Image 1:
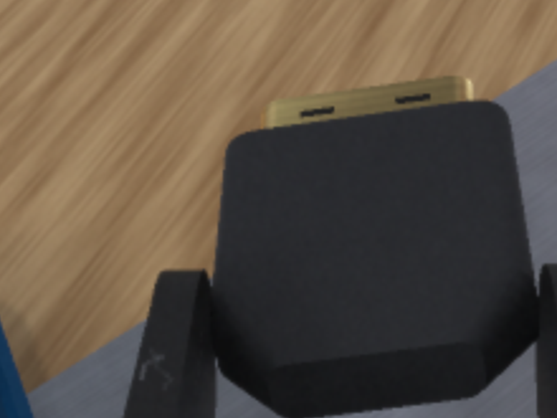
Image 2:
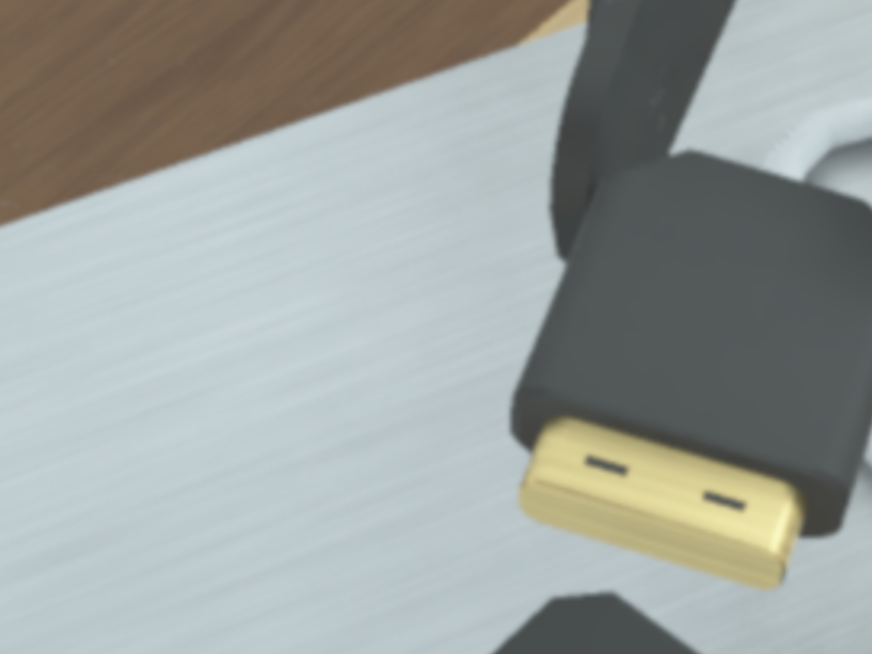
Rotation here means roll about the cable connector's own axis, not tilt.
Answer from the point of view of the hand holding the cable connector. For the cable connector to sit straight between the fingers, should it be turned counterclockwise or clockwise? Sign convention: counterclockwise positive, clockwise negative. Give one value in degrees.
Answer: -8
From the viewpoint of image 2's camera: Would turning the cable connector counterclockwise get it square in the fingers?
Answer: yes
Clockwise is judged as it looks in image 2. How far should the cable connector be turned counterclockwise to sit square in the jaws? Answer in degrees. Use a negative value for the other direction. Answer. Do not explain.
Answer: 8
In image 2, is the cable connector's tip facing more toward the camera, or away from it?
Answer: toward
